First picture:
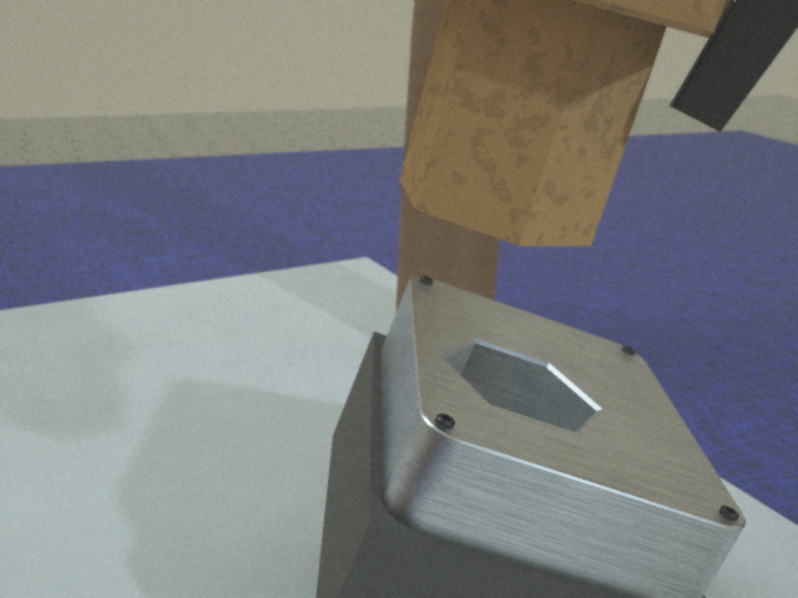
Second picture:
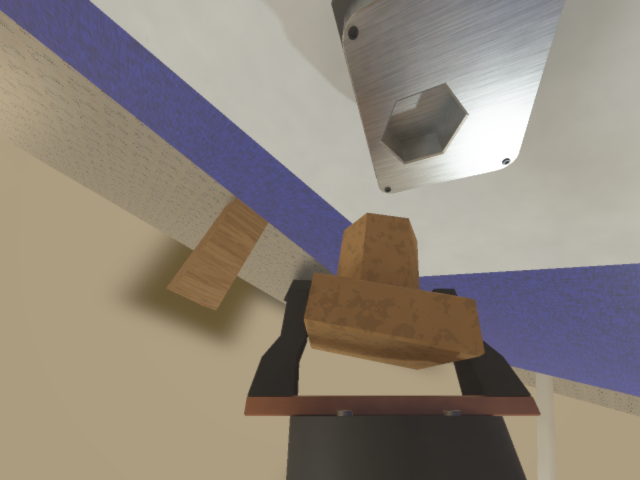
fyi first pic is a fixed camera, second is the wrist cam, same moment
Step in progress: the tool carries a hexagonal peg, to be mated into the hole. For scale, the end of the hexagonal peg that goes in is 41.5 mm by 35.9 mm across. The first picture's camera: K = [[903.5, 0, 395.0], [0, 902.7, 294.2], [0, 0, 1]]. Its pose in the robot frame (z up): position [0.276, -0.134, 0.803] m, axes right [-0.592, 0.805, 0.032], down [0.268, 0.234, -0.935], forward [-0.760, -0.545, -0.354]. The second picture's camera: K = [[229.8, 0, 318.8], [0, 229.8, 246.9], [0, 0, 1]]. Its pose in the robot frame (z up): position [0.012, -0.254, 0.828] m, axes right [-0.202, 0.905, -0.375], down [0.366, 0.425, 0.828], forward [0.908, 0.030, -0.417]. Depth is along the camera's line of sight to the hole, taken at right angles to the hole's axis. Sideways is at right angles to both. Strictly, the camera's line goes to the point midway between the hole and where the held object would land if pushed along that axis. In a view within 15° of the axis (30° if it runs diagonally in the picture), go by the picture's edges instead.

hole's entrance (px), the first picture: [522, 382]
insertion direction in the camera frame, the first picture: [-0.35, 0.88, 0.33]

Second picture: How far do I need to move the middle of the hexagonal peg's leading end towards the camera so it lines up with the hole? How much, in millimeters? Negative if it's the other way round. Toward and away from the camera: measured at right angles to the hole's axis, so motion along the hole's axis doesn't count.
28.5

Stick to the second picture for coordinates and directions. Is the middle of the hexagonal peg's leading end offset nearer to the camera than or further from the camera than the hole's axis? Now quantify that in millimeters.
further, 28.5 mm
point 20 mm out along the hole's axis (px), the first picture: [554, 312]
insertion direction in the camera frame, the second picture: [0.09, -0.82, 0.56]

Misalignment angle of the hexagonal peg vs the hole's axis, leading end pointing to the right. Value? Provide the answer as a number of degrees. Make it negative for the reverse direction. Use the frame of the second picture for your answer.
6

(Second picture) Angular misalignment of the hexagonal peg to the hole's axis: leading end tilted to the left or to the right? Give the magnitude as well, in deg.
right, 6 deg
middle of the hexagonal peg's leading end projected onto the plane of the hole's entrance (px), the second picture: [376, 183]
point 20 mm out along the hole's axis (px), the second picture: [428, 151]
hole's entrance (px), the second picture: [421, 129]
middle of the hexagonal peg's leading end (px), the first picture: [492, 211]
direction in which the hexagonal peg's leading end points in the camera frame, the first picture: [-0.25, 0.91, 0.34]
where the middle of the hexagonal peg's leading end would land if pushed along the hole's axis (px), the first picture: [413, 397]
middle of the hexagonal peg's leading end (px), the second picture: [380, 235]
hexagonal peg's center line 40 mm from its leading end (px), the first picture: [553, 10]
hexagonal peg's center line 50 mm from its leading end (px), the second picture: [374, 324]

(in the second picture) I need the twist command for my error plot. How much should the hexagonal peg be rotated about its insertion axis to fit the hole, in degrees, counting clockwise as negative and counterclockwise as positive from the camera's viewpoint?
23°

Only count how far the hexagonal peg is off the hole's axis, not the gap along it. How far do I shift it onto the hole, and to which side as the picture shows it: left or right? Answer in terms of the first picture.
21.4 mm to the right

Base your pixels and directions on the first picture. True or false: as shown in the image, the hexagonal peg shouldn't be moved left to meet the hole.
True
